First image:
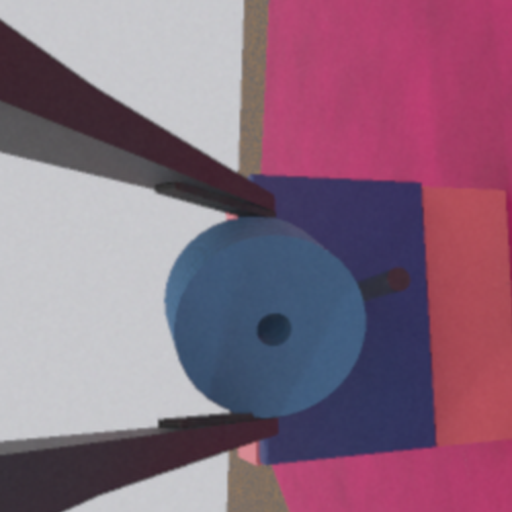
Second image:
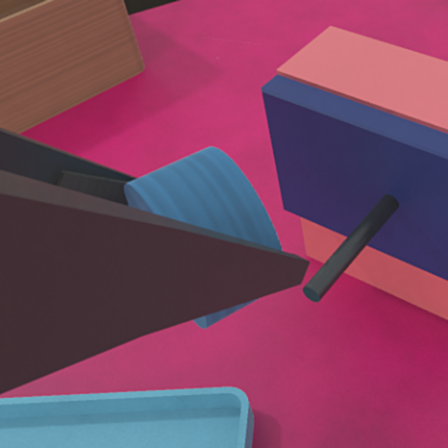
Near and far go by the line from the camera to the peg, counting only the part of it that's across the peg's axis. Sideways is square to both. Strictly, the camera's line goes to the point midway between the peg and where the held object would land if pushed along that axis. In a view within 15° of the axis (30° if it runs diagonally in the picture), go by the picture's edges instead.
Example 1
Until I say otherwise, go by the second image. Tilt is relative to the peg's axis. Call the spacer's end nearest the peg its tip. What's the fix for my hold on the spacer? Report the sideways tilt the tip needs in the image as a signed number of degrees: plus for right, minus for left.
-18°
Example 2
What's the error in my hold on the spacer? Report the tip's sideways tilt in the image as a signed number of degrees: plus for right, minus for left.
18°
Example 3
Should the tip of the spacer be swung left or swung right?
It should be swung left.
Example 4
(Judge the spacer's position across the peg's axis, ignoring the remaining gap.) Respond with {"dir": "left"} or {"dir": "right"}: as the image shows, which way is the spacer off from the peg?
{"dir": "left"}
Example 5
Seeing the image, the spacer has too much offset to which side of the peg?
The left
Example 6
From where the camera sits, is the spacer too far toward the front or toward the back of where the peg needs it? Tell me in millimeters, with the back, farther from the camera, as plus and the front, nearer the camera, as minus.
-29.8 mm
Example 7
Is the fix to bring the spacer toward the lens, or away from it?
Away from the lens, 29.8 mm.
